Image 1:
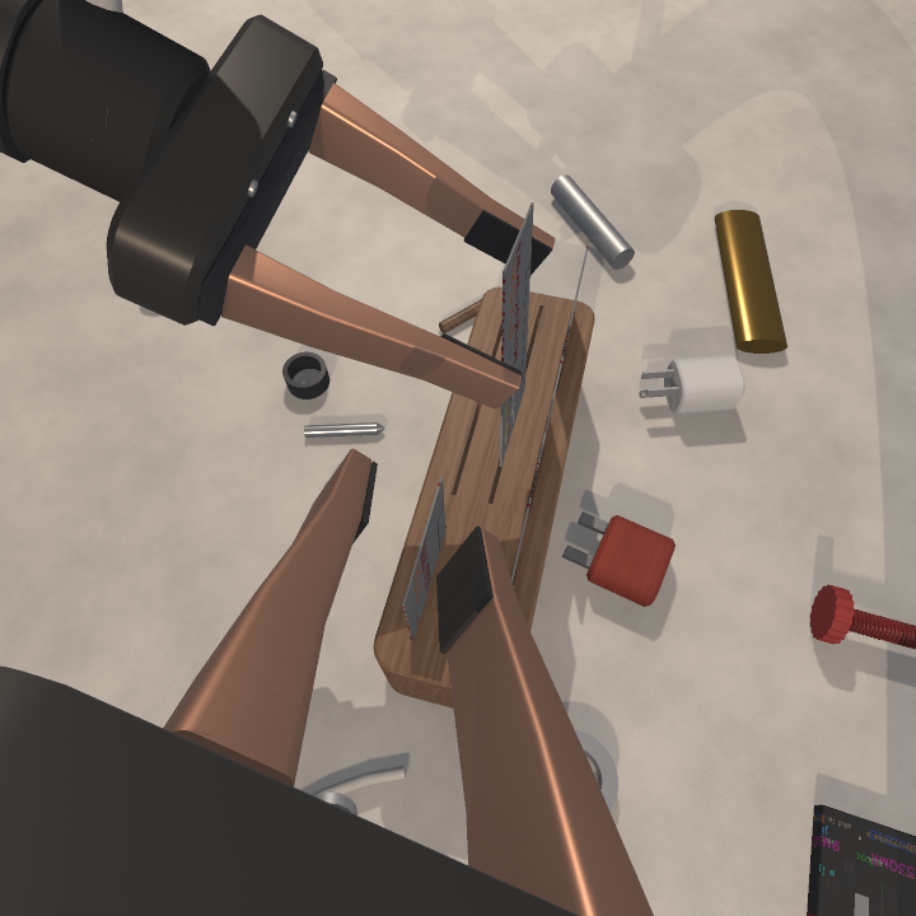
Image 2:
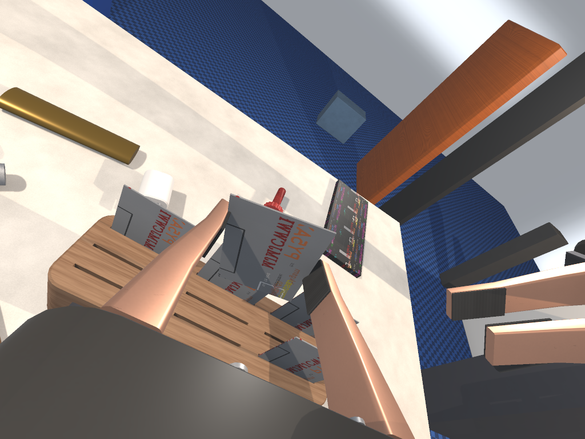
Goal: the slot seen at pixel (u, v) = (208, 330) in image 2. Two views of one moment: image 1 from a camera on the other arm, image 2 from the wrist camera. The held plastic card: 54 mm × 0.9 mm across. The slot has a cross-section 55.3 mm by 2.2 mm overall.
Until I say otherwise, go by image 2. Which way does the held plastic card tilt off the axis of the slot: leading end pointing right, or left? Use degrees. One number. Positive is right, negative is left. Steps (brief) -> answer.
Leading end at (254, 288)
50 mm back along its center line: (268, 252)
If it were straight, that would be at (294, 256)
The difference has a component of 24.4 px left
At about 1.55 px/mm, that's 24.4 / 1.55 = 15.7 mm
Its rear end leans asin(15.7 / 50) = 18° that way, so its leading end points right
So: 18
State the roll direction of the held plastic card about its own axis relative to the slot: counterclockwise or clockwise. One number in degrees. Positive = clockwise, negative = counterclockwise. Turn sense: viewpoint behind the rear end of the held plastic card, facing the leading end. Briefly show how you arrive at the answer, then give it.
Across its leading end, its midline runs from (220, 276) to (288, 300)
Matched to the slot, that would run from (220, 275) to (288, 301)
So it's rolled about 1° counterclockwise
So: -1
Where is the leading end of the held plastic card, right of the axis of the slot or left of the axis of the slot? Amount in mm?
13.6 mm right
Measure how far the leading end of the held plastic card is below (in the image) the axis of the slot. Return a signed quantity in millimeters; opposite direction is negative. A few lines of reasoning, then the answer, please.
Leading end at (254, 288), slot at (208, 330)
Gap along the axis ≈ 43.3 mm
Pushed straight in, it lands at (229, 309)
Its miss has a component of 25.3 px up in the image
Scale that way ≈ 1.31 px/mm
Offset = 25.3 / 1.31 = 19.3 mm
So: -19.3
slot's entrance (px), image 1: (467, 446)
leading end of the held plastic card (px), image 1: (513, 425)
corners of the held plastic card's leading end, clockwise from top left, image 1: (522, 389), (524, 389), (502, 465), (500, 464)
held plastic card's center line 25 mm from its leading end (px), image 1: (514, 378)
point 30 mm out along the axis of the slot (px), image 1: (468, 414)
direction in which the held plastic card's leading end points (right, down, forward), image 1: [0.03, 0.72, 0.69]
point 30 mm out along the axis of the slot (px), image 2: (224, 317)
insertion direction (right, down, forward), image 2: [-0.55, 0.54, 0.64]
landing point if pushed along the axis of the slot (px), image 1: (506, 470)
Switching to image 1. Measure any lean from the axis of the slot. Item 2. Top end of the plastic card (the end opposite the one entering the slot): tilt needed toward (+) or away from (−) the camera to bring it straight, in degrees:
18°
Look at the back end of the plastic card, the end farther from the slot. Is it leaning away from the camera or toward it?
Away
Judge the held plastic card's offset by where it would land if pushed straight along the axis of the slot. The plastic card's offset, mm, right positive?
20.3 mm
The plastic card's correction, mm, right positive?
-20.3 mm
